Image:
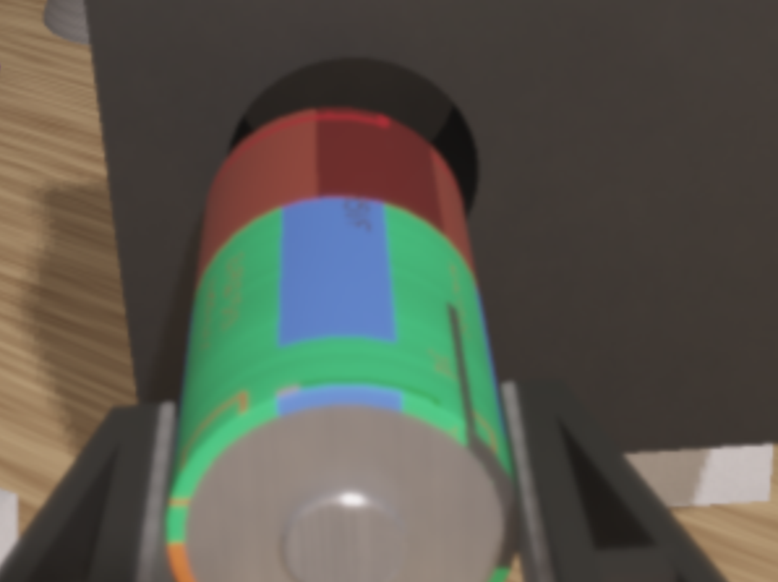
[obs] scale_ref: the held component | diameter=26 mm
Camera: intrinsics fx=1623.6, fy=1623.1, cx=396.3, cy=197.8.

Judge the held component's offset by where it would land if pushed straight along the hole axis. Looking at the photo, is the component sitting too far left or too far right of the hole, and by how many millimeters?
Too far left, 2 mm
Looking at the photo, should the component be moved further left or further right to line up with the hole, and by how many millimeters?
Further right, 2 mm
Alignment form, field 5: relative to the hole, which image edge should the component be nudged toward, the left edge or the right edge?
Right edge
